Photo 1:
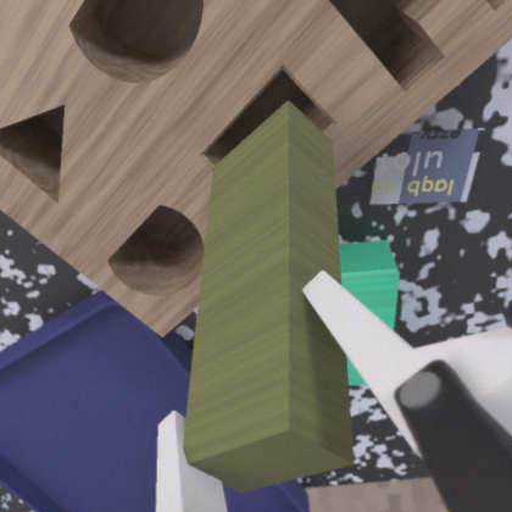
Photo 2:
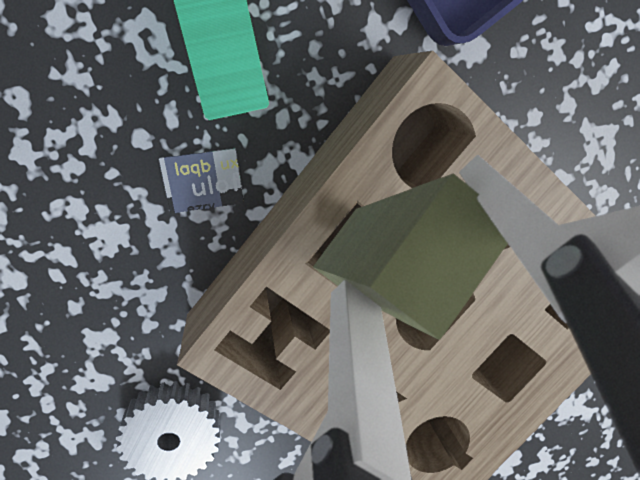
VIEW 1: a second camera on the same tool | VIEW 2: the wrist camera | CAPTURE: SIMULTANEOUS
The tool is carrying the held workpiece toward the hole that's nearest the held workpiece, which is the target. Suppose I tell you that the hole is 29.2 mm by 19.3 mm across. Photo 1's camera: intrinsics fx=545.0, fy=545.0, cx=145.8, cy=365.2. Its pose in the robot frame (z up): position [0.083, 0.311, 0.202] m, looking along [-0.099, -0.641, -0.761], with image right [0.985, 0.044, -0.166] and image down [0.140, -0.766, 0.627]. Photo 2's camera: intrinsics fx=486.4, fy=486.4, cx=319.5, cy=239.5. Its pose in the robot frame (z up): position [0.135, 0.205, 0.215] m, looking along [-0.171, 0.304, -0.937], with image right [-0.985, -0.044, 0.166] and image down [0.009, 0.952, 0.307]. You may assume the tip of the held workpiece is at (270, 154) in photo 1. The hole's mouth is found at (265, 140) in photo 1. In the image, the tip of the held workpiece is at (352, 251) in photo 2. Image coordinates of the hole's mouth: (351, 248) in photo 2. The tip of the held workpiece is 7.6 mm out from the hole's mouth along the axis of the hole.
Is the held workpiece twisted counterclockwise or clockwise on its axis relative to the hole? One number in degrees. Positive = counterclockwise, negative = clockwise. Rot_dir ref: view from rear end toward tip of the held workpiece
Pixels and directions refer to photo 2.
0

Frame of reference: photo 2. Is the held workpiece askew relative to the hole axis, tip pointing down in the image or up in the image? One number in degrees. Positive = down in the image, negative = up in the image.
19

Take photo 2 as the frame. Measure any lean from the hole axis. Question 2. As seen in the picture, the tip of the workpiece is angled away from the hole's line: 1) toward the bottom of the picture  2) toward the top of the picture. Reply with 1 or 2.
1

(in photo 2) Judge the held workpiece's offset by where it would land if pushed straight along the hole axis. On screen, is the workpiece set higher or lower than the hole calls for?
higher

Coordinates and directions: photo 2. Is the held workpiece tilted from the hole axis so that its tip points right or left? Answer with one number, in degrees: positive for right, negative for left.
1

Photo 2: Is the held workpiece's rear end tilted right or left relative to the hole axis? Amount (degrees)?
Left, 1°

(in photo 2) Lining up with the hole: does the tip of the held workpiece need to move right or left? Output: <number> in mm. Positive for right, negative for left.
1.4

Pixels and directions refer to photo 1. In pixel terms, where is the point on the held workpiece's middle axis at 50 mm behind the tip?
(266, 302)

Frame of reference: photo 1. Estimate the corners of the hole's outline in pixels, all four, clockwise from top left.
(283, 69), (332, 123), (250, 201), (203, 155)

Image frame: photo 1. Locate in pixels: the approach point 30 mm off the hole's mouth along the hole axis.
(265, 180)

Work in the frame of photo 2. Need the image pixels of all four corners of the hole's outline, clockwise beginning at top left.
(357, 203), (394, 233), (345, 290), (307, 263)

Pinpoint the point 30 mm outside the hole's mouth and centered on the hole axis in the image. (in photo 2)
(372, 278)

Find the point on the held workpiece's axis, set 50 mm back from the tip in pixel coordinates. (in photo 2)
(390, 253)

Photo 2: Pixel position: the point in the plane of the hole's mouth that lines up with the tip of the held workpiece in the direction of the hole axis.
(347, 244)

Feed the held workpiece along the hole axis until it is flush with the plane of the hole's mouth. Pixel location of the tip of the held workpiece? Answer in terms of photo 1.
(270, 145)
